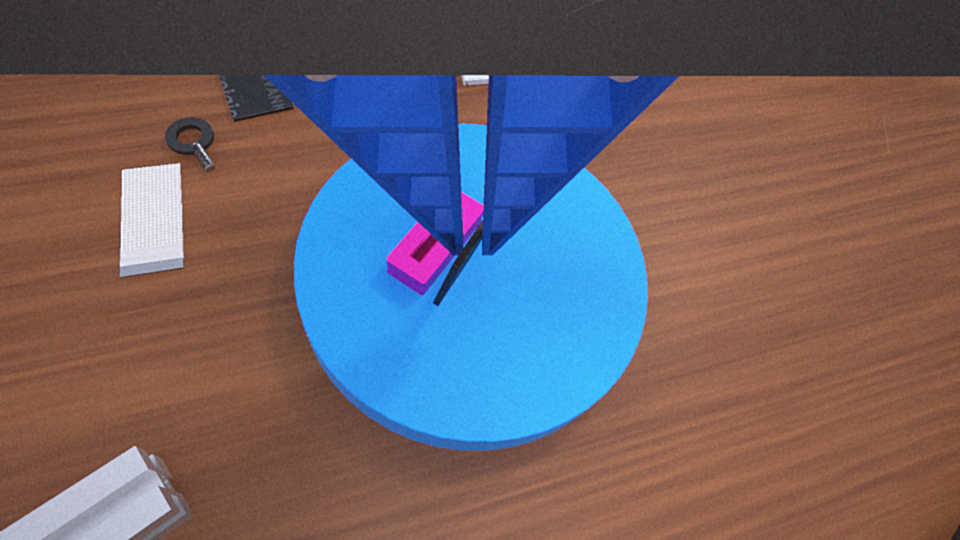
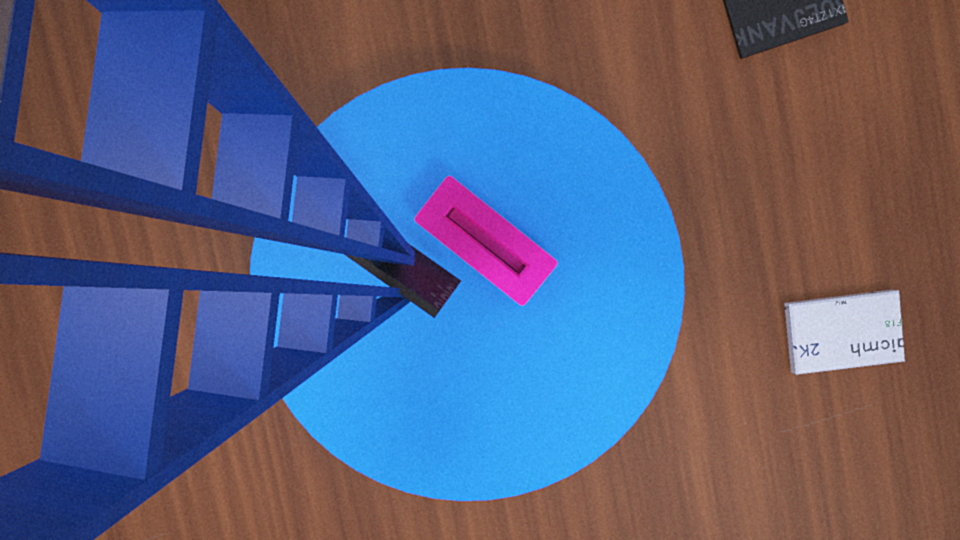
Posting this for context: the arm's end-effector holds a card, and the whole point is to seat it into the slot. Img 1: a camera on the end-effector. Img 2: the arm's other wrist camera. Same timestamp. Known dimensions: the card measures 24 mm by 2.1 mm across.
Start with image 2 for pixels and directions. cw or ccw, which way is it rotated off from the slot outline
ccw
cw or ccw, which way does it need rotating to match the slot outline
cw
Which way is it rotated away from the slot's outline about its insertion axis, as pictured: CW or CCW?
CCW
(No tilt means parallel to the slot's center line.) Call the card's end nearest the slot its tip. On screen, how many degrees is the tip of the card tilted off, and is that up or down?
6°, up
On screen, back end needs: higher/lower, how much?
Higher, 6°
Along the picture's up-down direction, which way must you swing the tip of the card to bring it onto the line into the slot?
Downward
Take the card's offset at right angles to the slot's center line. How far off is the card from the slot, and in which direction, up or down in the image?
4.3 mm down
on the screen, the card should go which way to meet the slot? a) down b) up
b
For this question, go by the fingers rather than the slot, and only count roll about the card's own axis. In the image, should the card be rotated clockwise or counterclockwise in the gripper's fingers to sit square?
counterclockwise
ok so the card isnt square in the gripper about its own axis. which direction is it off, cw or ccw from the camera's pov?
cw
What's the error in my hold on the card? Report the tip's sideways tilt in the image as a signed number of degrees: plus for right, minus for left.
5°
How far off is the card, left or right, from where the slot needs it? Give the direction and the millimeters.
16.8 mm left
